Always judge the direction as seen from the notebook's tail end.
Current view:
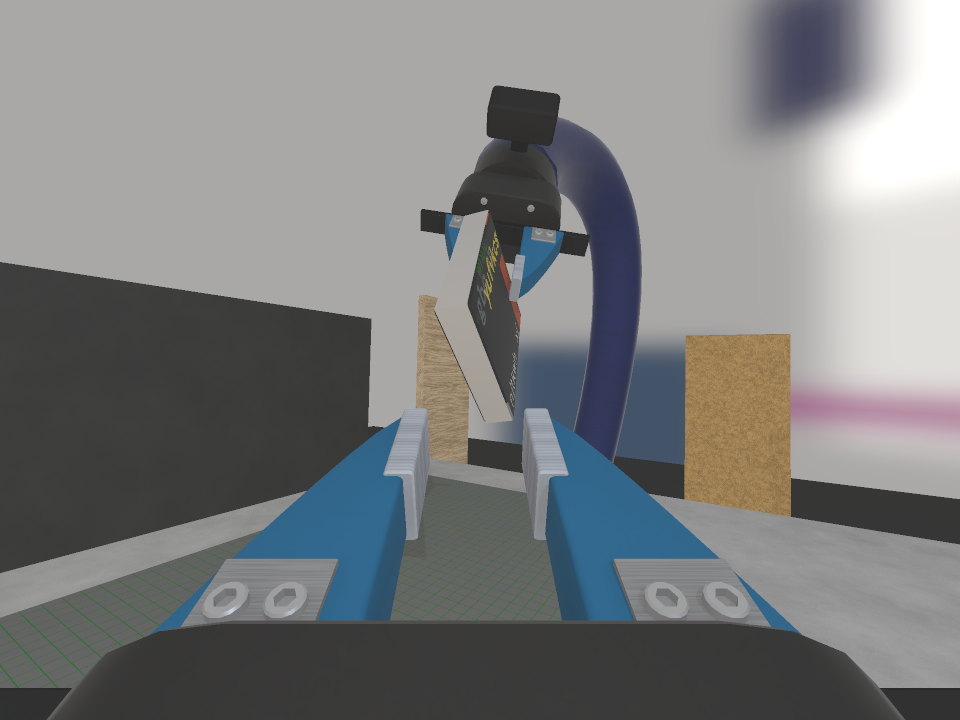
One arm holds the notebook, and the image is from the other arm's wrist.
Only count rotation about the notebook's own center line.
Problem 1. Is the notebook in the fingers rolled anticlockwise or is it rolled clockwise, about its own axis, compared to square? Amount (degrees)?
clockwise, 23°
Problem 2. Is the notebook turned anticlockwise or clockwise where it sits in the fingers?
clockwise
